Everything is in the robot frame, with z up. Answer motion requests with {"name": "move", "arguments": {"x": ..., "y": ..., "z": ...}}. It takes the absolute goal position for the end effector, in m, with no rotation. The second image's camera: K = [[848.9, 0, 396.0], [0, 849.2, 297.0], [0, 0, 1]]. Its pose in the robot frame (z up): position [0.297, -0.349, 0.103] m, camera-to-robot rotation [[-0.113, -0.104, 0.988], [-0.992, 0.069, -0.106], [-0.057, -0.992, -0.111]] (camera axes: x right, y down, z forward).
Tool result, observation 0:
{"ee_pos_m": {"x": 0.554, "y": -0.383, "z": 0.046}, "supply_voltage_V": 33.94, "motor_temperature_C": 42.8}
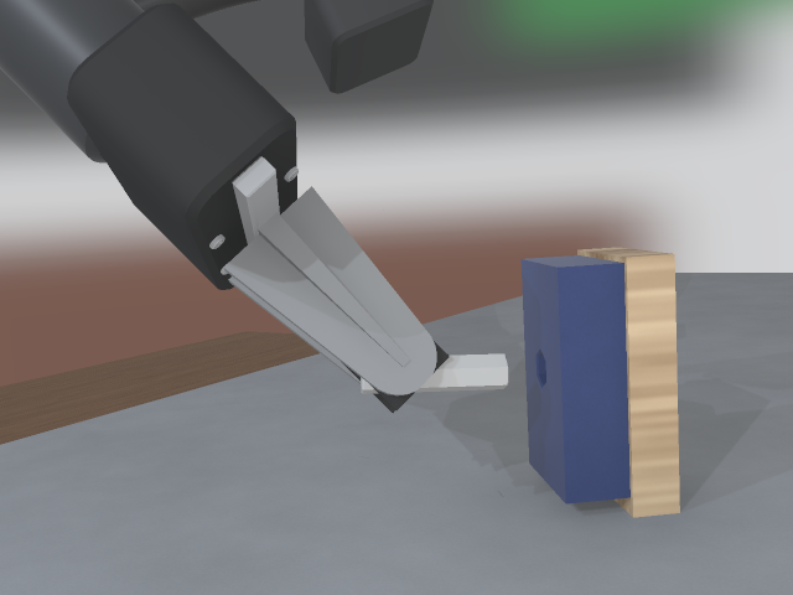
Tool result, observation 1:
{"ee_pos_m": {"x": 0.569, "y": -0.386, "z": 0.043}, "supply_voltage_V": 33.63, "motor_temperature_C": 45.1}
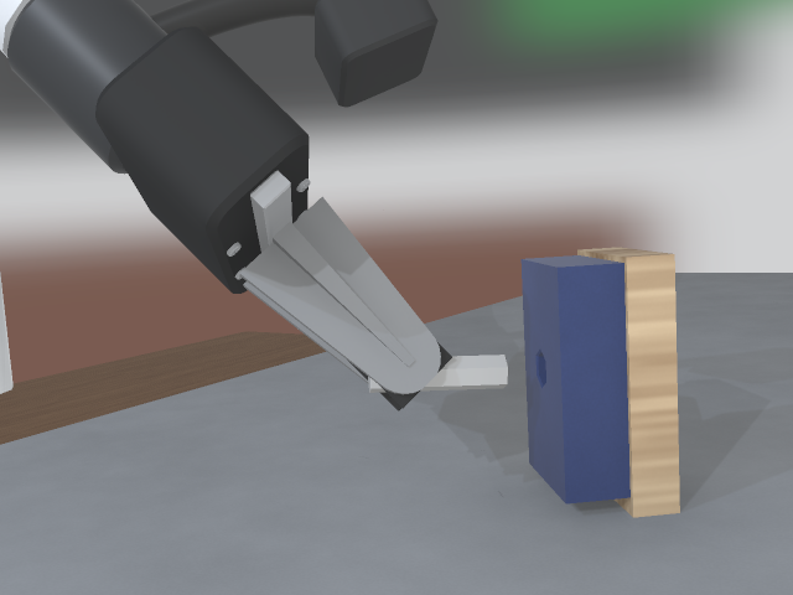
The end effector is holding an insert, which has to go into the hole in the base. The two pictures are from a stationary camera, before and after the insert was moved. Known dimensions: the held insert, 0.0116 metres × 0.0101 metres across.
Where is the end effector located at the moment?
{"x": 0.569, "y": -0.386, "z": 0.043}
